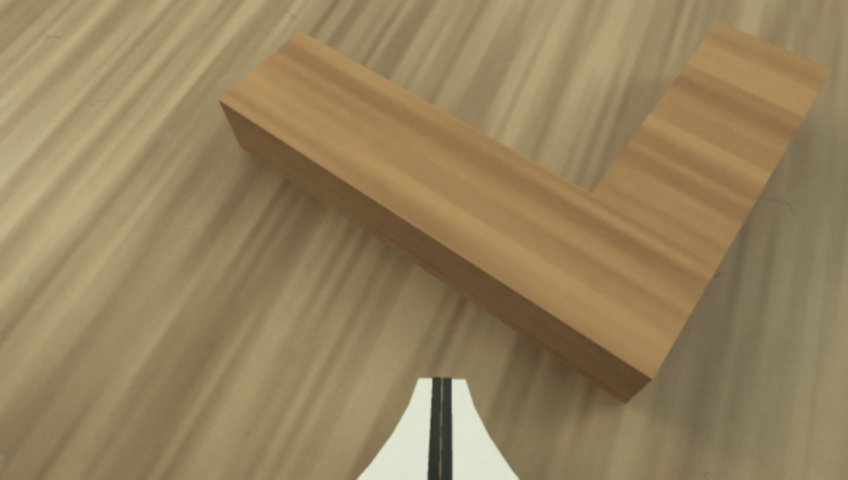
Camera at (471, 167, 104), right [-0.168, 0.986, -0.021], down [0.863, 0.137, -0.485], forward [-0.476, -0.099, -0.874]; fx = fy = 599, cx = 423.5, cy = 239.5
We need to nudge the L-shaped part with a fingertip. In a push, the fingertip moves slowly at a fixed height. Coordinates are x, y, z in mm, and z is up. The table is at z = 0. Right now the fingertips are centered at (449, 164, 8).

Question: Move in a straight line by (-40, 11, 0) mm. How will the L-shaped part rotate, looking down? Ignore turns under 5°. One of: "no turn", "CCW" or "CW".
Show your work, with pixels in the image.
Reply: The push goes from (441, 412) to (530, 210).
In the image, it goes mostly up.
The center of mass is at (541, 180).
The push's line passes through the center of mass.
Pushing up, through the center of mass, slides it with almost no turn.
Answer: no turn
